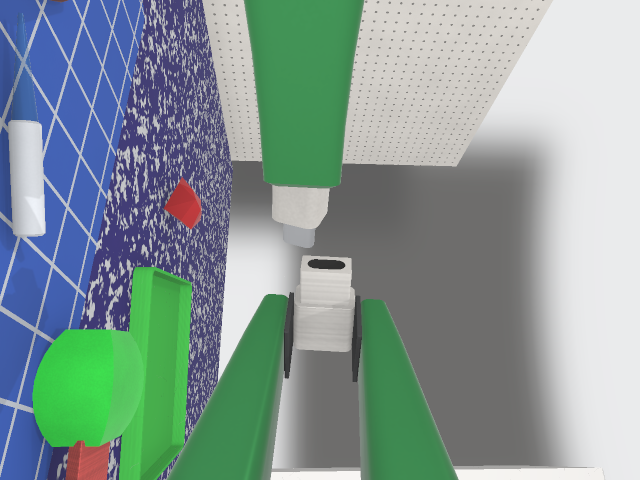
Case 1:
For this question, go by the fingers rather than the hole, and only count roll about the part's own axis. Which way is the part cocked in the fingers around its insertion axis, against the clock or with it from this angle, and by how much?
With the clock, 16°
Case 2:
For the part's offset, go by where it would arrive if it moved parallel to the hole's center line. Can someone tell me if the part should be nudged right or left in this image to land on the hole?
It should be nudged right.
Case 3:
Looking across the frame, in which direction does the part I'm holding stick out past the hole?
To the left.
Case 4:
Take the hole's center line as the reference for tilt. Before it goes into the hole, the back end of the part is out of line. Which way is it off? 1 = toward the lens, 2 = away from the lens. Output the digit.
1
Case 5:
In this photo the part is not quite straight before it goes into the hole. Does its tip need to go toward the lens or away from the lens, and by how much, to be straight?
Toward the lens, 6°
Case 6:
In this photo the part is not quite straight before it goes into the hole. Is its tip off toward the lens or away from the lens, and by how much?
Away from the lens, 6°
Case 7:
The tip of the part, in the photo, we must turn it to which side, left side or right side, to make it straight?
right
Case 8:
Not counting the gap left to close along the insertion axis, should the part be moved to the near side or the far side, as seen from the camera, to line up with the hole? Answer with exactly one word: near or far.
near
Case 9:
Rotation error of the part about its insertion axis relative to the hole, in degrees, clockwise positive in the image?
+16
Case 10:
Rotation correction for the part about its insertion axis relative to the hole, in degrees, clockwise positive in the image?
-16
